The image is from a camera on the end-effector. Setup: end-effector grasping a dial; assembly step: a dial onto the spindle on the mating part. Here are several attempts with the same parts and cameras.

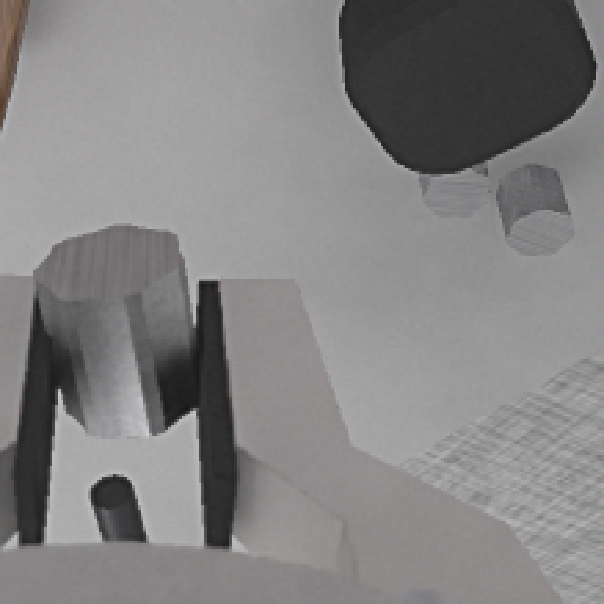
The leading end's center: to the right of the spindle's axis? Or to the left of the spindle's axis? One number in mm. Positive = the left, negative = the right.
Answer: -5.4
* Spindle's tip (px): (111, 492)

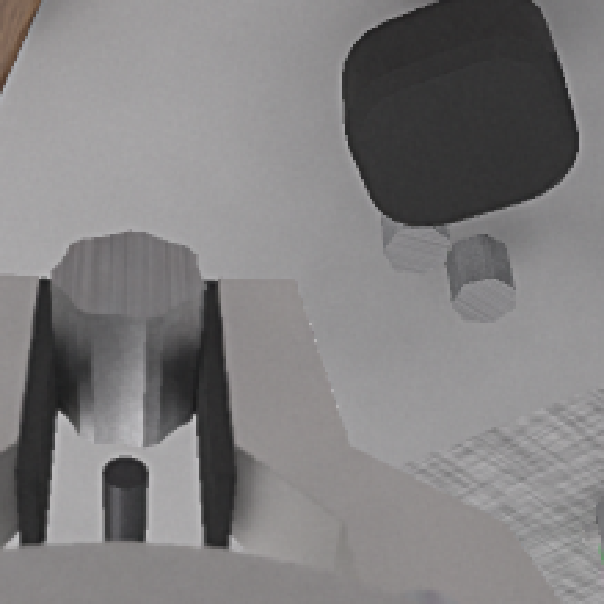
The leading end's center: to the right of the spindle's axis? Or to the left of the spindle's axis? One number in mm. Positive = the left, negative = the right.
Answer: 0.0
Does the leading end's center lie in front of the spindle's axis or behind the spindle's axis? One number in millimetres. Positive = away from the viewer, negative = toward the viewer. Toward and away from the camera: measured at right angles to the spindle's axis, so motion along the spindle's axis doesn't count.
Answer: 0.0
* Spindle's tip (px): (125, 472)

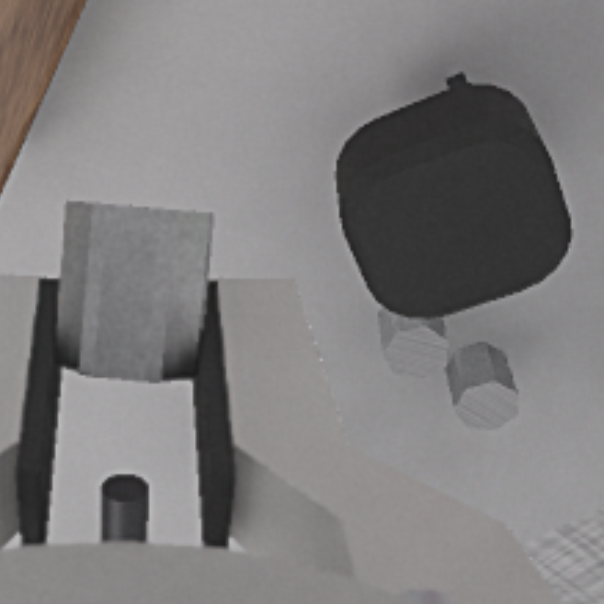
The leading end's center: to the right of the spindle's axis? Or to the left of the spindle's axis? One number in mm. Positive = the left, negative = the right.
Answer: 0.0
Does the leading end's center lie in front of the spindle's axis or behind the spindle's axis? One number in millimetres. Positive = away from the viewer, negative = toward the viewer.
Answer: 1.4
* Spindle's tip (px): (124, 487)

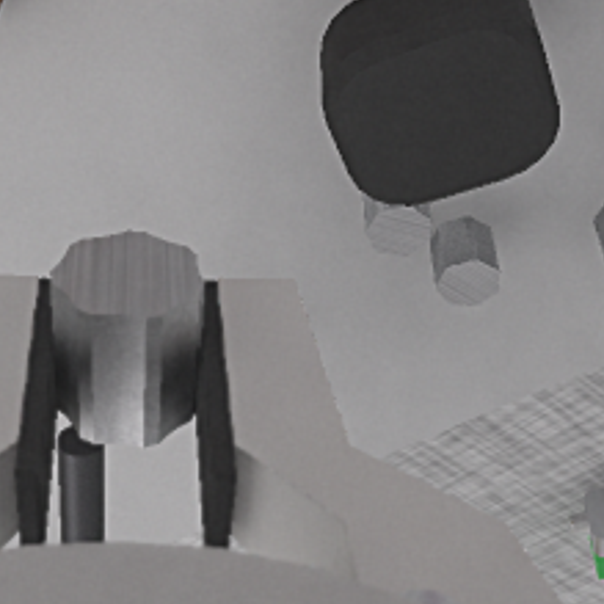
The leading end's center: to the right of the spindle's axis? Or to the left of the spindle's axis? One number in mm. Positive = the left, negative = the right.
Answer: -5.2
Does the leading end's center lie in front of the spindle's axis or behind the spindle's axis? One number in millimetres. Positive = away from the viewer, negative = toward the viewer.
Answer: 0.1
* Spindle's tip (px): (80, 440)

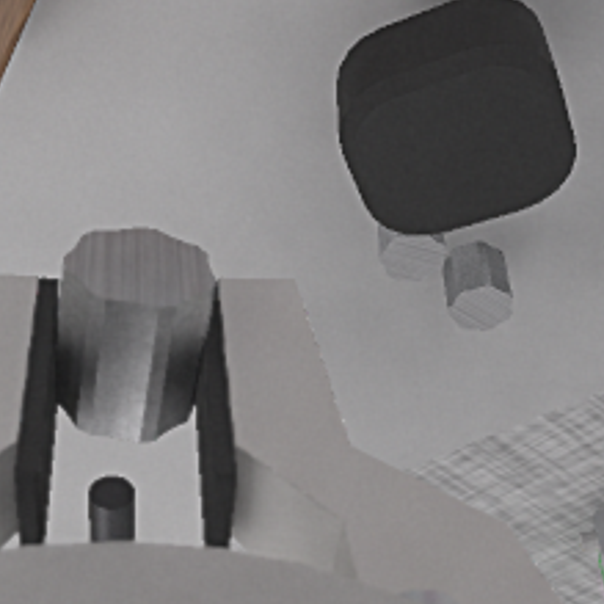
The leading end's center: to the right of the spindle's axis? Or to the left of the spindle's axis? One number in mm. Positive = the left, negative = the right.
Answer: -1.1
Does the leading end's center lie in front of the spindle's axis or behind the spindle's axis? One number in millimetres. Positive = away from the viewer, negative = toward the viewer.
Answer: 2.7
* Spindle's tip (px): (111, 492)

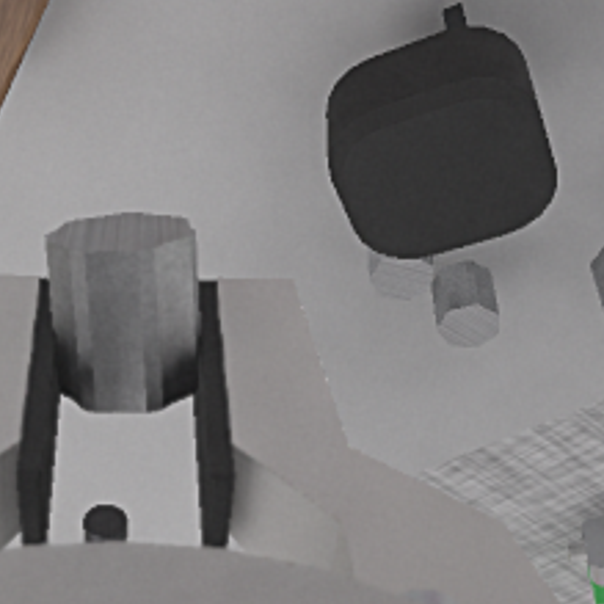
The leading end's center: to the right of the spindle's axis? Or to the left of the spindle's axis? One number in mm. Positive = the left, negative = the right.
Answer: -2.8
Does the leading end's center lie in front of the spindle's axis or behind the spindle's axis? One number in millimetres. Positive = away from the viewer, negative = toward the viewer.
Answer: -0.3
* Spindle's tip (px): (105, 520)

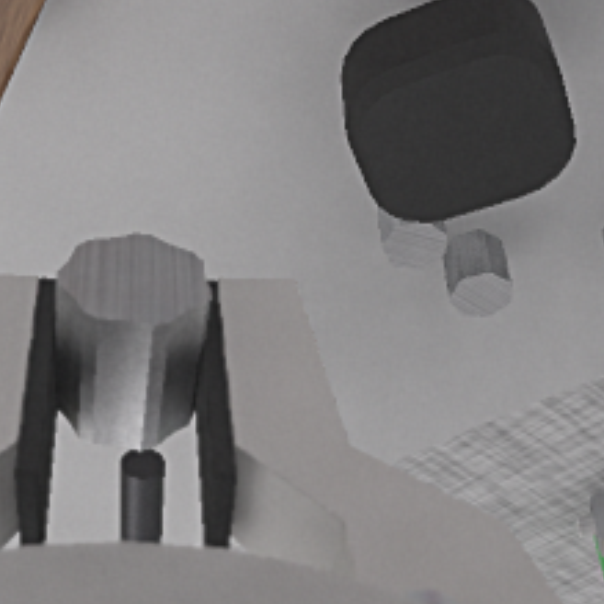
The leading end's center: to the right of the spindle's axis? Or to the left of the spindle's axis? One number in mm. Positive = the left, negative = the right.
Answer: 2.2
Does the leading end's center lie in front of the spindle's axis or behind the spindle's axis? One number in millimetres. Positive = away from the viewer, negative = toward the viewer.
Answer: -2.3
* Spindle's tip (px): (142, 463)

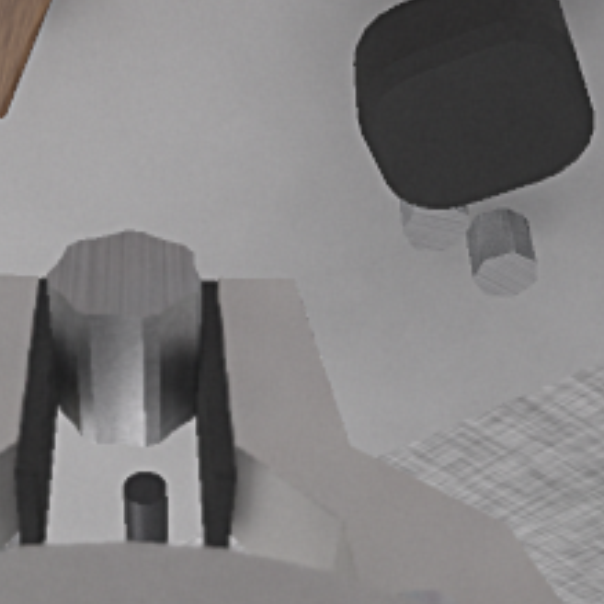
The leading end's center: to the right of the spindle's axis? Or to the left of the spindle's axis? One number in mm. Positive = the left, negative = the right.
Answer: 1.4
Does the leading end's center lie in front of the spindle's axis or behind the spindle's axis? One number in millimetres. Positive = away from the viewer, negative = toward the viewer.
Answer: -1.1
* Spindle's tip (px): (144, 487)
